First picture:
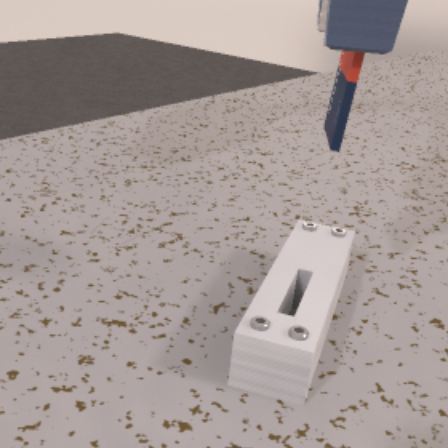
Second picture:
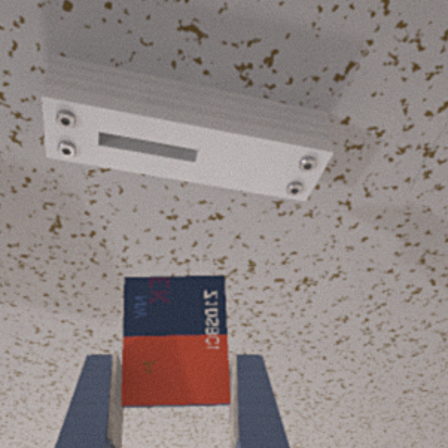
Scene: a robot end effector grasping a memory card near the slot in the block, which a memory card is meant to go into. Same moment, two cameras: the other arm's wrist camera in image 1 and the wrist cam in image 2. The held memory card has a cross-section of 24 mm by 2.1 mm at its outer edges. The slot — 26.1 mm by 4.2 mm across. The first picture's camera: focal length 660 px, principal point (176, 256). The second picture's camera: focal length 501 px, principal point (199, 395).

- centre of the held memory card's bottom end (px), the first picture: (330, 138)
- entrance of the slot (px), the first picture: (296, 290)
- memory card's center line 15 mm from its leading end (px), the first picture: (346, 76)
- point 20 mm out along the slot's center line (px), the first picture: (308, 219)
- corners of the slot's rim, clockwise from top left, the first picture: (298, 268), (313, 271), (294, 316), (277, 312)
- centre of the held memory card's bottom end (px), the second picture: (174, 277)
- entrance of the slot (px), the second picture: (148, 147)
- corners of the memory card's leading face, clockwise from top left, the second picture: (124, 276), (224, 274), (224, 279), (125, 281)
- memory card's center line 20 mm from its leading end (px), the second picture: (175, 355)
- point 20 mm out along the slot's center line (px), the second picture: (145, 207)
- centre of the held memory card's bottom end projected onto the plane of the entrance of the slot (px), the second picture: (177, 156)
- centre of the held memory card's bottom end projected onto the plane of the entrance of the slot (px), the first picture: (306, 279)

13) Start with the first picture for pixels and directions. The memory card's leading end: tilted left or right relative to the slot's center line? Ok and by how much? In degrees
4° left

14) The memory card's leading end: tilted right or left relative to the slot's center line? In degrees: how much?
4° left

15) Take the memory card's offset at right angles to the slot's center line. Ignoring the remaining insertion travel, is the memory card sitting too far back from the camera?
Yes.

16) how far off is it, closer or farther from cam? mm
farther, 7.7 mm

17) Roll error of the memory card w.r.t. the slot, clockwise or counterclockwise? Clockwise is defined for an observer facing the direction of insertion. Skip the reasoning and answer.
counterclockwise

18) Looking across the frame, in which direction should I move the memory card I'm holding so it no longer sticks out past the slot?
To the left.

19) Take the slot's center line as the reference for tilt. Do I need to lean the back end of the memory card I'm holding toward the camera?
Yes.

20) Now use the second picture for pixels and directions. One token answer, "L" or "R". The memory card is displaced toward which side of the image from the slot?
R
